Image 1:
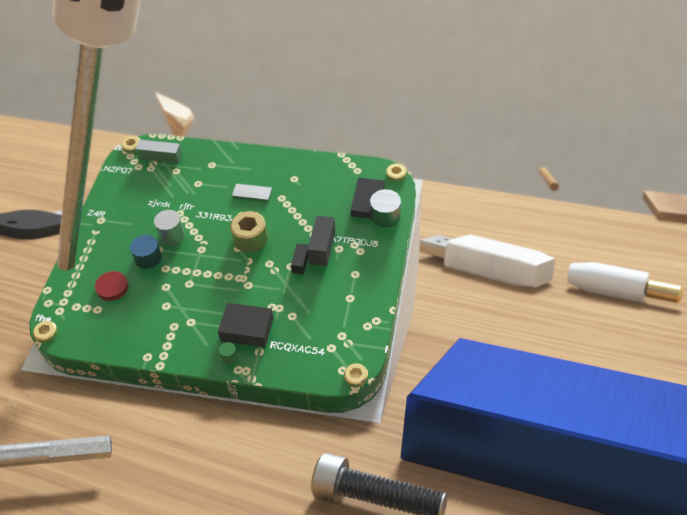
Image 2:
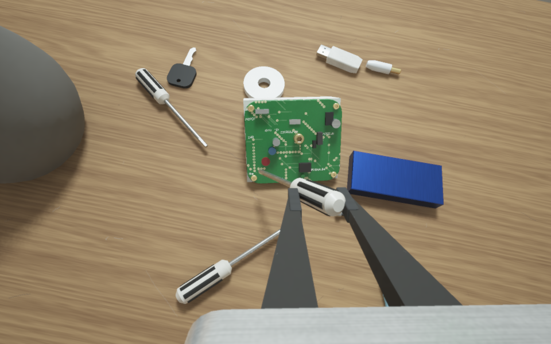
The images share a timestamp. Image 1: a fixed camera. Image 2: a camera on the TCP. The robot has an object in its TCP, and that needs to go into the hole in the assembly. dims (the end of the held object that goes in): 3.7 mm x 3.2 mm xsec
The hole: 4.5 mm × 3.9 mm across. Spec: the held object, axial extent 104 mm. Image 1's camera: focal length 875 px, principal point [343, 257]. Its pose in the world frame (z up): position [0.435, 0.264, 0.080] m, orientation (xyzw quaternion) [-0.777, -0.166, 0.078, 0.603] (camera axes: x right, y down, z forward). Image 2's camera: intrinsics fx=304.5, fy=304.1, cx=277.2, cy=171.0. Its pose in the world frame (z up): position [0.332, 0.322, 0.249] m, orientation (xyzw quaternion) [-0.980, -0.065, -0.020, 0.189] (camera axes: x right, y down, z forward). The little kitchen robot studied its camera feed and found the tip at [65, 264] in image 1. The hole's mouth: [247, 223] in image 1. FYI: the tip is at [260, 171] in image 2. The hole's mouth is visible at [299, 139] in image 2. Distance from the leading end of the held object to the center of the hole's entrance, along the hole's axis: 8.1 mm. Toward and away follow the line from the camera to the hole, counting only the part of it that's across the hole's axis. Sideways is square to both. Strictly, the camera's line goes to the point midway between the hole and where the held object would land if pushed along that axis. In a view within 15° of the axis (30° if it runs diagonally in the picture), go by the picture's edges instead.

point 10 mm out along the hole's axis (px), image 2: [301, 141]
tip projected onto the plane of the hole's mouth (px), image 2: [259, 168]
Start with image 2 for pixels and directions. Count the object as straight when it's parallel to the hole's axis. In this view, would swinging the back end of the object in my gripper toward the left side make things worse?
No
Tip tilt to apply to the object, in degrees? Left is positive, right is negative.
-19°
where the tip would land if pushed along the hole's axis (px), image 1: [76, 287]
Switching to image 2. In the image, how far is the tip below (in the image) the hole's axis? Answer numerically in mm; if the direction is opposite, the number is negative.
24
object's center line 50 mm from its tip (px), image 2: [288, 183]
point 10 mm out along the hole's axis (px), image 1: [241, 194]
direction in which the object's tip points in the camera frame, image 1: [-0.30, 0.60, 0.74]
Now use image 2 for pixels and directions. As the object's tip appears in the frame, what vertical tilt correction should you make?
Tip tilted up
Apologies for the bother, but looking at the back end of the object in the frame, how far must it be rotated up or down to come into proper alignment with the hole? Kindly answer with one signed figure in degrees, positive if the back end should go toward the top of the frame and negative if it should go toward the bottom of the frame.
-5°
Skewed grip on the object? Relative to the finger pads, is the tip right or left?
left
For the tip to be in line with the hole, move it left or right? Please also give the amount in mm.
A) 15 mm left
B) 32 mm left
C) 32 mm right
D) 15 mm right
C
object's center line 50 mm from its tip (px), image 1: [86, 86]
